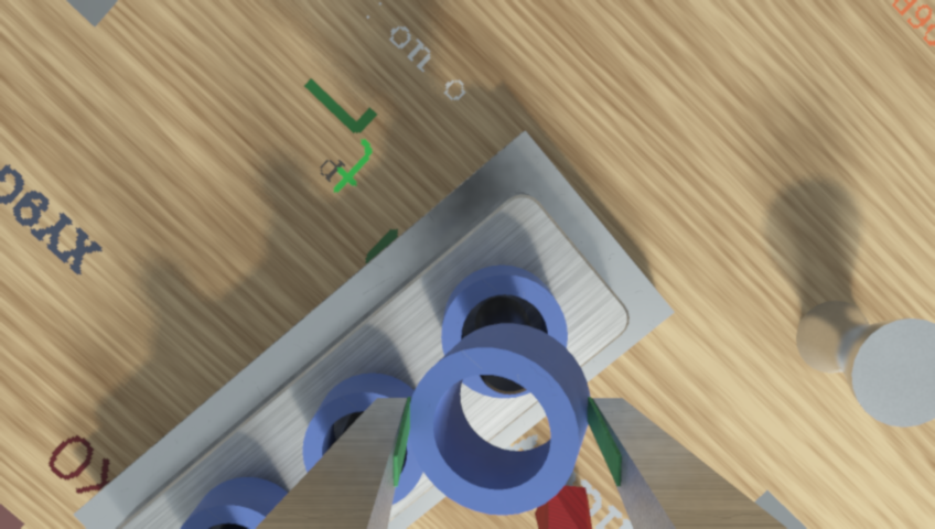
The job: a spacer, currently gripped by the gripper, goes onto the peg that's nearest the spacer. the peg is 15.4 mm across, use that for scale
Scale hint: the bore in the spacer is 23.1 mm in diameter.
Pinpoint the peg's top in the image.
(510, 363)

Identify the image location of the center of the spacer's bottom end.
(512, 399)

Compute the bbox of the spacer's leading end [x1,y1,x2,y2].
[437, 323, 591, 473]

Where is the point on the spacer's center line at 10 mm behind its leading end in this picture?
(501, 415)

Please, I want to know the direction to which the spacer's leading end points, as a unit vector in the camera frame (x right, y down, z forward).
[0.27, -0.17, 0.95]

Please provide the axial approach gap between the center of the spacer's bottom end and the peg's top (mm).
13.5 mm

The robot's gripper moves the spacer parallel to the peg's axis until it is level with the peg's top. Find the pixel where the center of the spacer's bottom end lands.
(509, 381)

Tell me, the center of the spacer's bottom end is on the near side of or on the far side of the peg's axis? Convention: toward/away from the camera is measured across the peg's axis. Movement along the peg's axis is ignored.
far side

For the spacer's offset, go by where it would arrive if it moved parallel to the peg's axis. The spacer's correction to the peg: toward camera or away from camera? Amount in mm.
Toward camera, 4.0 mm.

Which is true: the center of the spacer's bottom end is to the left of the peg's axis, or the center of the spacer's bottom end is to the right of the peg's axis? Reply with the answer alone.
left

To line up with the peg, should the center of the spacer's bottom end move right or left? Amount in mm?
right, 1.0 mm

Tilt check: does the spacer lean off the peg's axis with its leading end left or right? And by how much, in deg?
right, 16 degrees
